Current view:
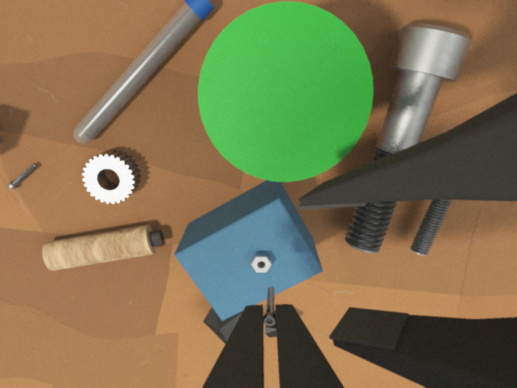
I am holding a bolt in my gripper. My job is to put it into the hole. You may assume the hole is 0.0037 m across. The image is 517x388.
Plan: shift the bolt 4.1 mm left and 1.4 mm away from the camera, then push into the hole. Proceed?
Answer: Not yet. Swing the bolt's rear end 4° right, pivoting on its tip. Then make that move, and guide it straight in.
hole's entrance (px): [261, 264]
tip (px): [271, 289]
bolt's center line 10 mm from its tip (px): [270, 304]
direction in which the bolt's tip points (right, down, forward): [0.07, -0.36, 0.93]
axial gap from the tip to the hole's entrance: 22.7 mm
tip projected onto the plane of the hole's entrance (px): [270, 262]
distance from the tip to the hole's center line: 4.4 mm
